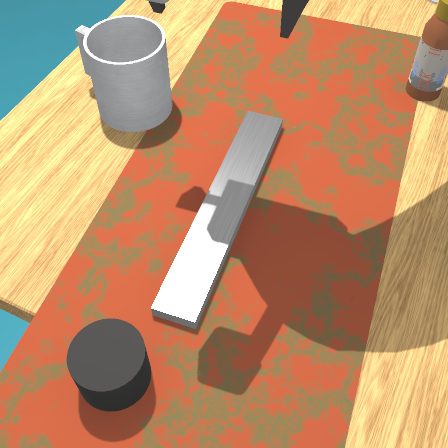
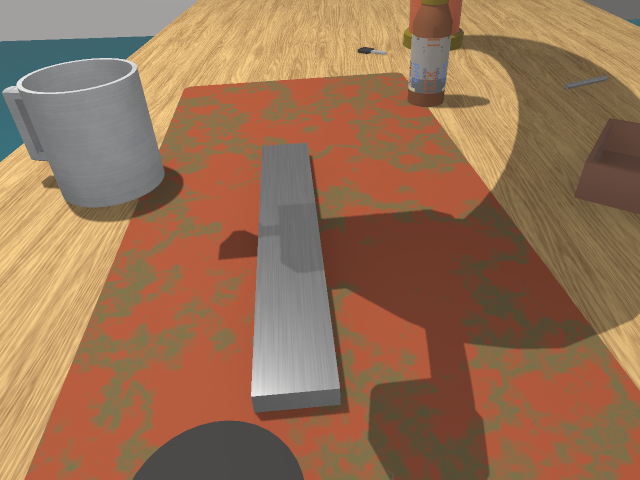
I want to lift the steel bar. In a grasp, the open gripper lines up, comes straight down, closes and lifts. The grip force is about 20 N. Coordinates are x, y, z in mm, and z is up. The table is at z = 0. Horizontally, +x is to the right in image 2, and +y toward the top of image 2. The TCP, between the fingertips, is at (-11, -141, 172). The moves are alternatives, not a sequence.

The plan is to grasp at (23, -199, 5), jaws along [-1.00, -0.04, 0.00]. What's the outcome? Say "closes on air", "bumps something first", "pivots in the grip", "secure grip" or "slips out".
secure grip

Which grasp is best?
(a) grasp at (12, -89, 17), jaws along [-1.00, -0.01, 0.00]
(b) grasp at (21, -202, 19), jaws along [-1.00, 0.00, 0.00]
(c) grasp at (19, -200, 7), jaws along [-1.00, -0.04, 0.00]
(c)

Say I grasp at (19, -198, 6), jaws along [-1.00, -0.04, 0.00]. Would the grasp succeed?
Yes.

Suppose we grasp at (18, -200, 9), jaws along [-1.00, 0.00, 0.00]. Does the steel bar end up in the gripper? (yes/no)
yes
